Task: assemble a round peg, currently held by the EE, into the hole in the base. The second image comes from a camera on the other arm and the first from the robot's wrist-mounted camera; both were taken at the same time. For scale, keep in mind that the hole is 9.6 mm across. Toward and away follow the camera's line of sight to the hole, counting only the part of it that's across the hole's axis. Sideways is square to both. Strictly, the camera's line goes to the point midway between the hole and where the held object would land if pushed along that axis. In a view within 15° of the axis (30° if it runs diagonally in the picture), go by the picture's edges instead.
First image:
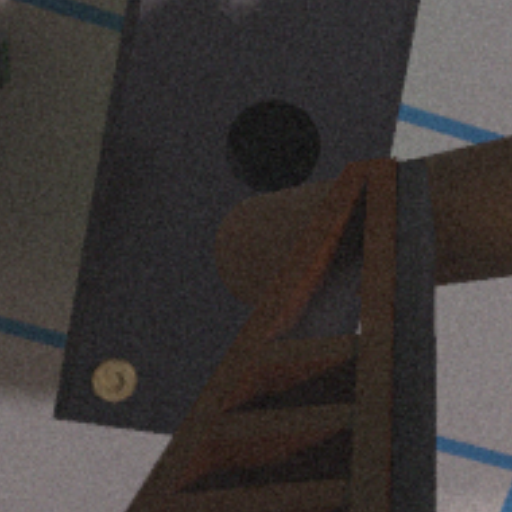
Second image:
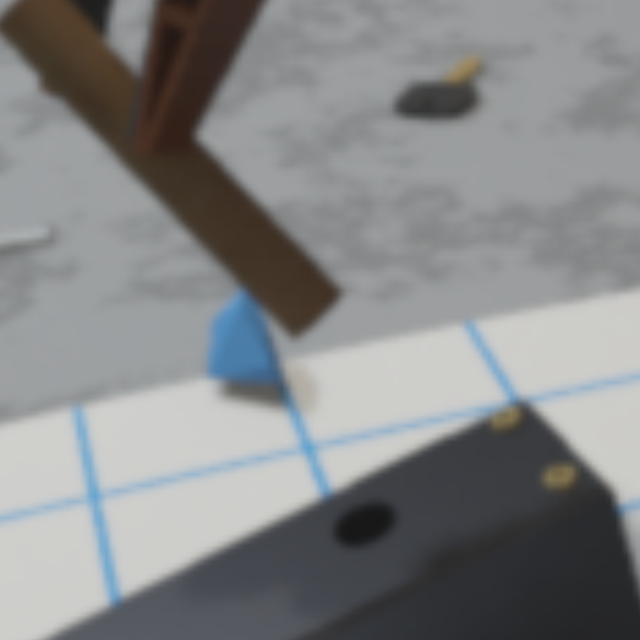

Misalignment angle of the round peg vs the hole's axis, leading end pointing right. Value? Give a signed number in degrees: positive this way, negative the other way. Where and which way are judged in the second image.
23

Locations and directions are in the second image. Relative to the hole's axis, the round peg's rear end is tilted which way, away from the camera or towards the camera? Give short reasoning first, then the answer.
If it were straight, the round peg would be seen about 60° from end-on
It's seen about 83° from end-on
Its rear end leans 83 - 60 = 23° away from the camera, so its leading end points towards the camera
So: Away

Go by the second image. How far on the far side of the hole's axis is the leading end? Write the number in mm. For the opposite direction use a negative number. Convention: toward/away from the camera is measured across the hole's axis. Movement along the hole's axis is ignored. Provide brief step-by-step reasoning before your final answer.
Leading end at (318, 316), hole at (364, 524)
Gap along the axis ≈ 34.5 mm
Pushed straight in, it lands at (392, 512)
Its miss has a component of 0.9 px away from the camera
Scale that way ≈ 4.27 px/mm
Offset = 0.9 / 4.27 = 0.2 mm
So: 0.2

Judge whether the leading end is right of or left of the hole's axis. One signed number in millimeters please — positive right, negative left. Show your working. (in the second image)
Leading end at (318, 316), hole at (364, 524)
Gap along the axis ≈ 34.5 mm
Pushed straight in, it lands at (392, 512)
Its miss has a component of 29.7 px right
Scale that way ≈ 7.06 px/mm
Offset = 29.7 / 7.06 = 4.2 mm
So: 4.2
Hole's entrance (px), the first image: (273, 146)
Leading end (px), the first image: (265, 252)
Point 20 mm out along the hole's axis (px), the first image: (276, 176)
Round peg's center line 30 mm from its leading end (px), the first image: (474, 213)
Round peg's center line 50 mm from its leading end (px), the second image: (54, 40)
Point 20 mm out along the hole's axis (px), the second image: (321, 414)
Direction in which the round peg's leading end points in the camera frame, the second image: [0.63, 0.68, 0.37]
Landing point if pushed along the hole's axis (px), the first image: (261, 185)
